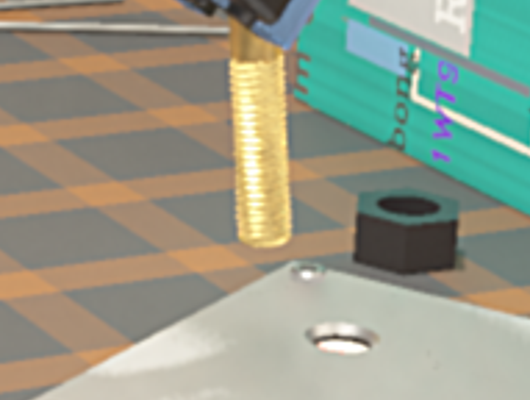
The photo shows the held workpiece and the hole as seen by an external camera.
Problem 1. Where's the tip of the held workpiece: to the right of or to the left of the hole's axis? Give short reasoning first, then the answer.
Tip at (264,237), hole at (342,337)
Gap along the axis ≈ 9.4 mm
Pushed straight in, it lands at (260,296)
Its miss has a component of 84.2 px to the left
Scale that way ≈ 6.73 px/mm
Offset = 84.2 / 6.73 = 12.5 mm
Answer: Left
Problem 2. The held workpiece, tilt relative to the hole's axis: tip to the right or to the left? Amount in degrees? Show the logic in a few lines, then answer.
Tip at (264,237)
30 mm back along its center line: (256,49)
If it were straight, that would be at (277,45)
The difference has a component of 20.8 px to the left
At about 6.8 px/mm, that's 20.8 / 6.8 = 3.1 mm
Its top leans asin(3.1 / 30) = 6° that way, so its tip points to the right
Answer: Right, 6°
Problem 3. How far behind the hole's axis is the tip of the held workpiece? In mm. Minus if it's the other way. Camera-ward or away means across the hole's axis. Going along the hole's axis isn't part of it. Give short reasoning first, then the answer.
Tip at (264,237), hole at (342,337)
Gap along the axis ≈ 9.4 mm
Pushed straight in, it lands at (260,296)
Its miss has a component of 35.0 px away from the viewer
Scale that way ≈ 2.31 px/mm
Offset = 35.0 / 2.31 = 15.2 mm
Answer: 15.2
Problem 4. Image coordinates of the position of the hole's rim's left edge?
(312,335)
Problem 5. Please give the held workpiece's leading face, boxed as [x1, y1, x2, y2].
[239, 227, 290, 247]
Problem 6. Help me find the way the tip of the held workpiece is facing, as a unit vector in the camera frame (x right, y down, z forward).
[0.06, 0.92, 0.38]
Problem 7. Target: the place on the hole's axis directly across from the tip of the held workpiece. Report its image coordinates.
(346,277)
